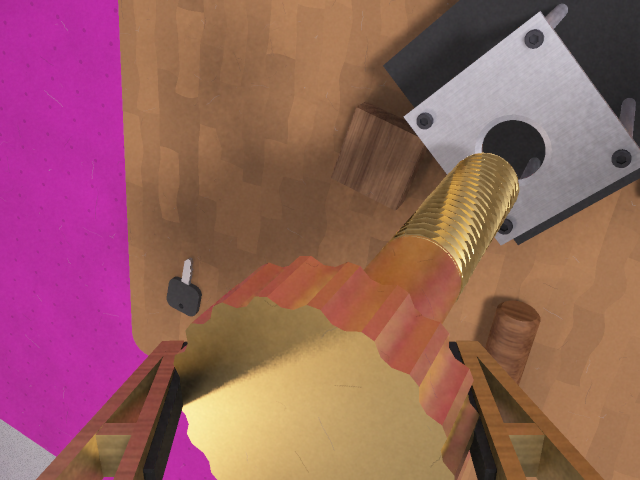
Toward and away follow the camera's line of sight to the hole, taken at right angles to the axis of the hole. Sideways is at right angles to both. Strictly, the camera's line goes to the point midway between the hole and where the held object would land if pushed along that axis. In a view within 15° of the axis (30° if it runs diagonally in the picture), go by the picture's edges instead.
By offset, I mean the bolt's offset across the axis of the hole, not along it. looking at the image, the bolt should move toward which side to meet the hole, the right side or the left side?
the right side
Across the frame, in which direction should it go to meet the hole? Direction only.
right
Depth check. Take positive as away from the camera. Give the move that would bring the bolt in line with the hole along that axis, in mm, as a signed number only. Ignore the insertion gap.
-1.0
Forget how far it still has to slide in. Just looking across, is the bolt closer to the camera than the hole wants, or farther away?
farther away
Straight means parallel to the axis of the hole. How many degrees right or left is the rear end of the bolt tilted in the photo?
2° left.
